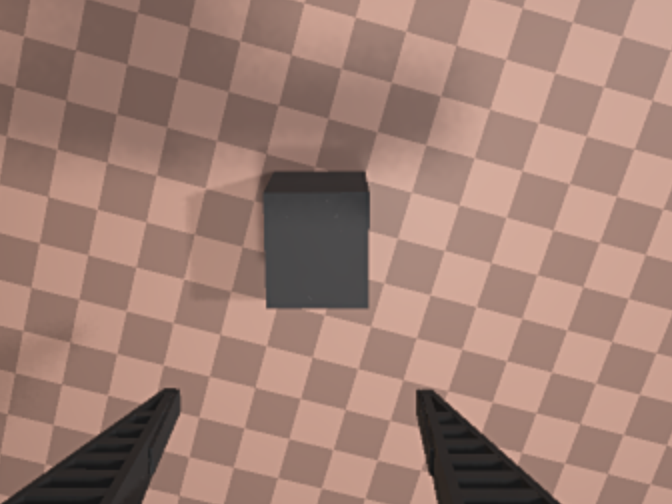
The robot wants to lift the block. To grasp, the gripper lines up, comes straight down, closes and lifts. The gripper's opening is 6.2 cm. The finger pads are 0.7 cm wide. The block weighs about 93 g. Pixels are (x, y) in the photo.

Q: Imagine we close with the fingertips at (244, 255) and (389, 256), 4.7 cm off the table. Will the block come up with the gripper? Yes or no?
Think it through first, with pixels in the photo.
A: Way in: clear.
Between the pads: nothing. They close 0.4 cm short of it.
Answer: No
